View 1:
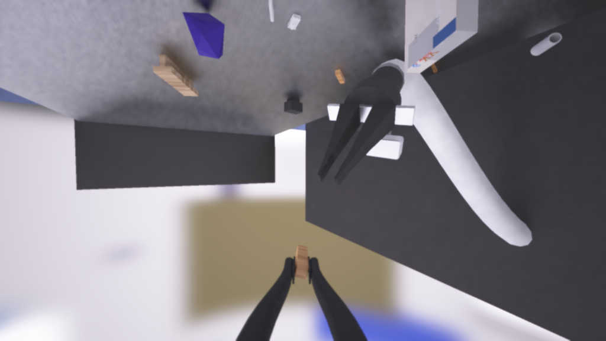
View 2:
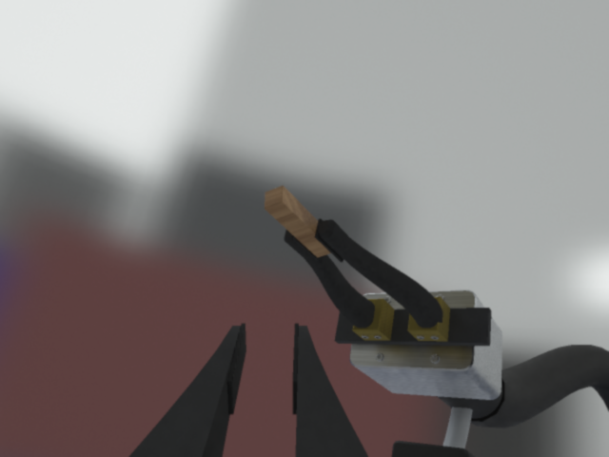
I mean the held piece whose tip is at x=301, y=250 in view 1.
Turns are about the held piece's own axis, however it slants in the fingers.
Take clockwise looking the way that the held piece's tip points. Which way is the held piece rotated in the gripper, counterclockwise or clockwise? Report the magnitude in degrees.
Clockwise, 13.5 degrees
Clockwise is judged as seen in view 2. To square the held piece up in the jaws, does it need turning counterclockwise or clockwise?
Clockwise
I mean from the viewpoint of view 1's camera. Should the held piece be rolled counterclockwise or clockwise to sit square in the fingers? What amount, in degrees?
Counterclockwise, 13.5 degrees
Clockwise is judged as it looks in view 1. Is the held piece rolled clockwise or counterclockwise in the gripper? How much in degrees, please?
Clockwise, 13.5 degrees
